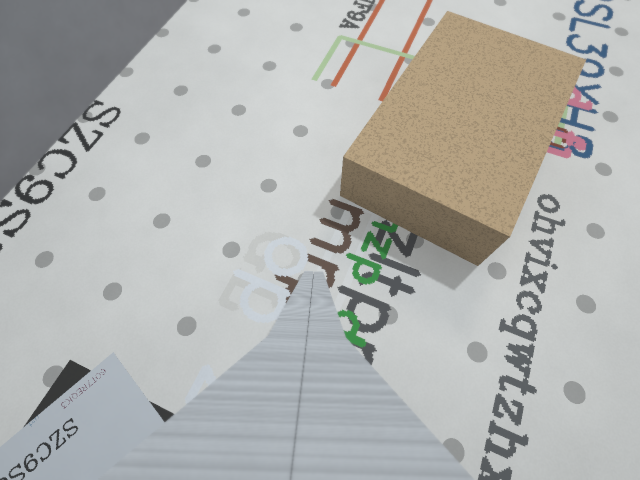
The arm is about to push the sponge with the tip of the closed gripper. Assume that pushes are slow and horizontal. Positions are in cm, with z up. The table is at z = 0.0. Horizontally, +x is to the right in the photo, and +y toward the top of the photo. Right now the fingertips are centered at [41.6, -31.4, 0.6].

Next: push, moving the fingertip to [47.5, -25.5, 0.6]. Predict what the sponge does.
It slides along with almost no turn.

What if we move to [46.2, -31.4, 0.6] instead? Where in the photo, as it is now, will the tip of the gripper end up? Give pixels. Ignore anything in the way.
[424, 278]
